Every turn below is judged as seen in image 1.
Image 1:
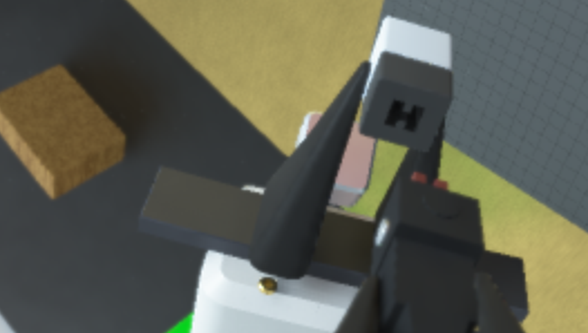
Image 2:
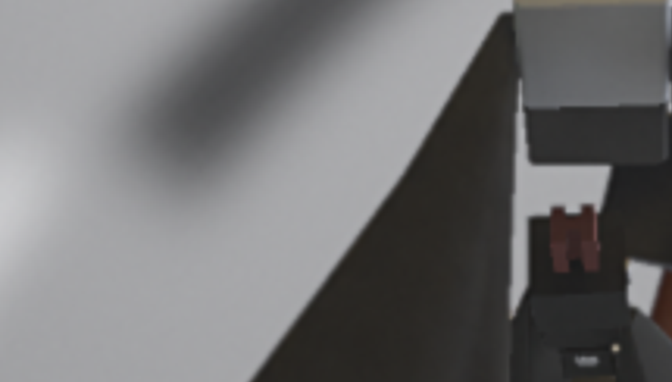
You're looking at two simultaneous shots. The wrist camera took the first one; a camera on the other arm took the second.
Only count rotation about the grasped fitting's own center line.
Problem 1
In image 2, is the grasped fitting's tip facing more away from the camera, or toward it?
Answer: Toward
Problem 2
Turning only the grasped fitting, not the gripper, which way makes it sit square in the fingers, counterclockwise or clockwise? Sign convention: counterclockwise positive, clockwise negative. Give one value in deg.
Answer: 23
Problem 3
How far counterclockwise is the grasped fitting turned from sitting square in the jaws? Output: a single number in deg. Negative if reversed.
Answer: -23
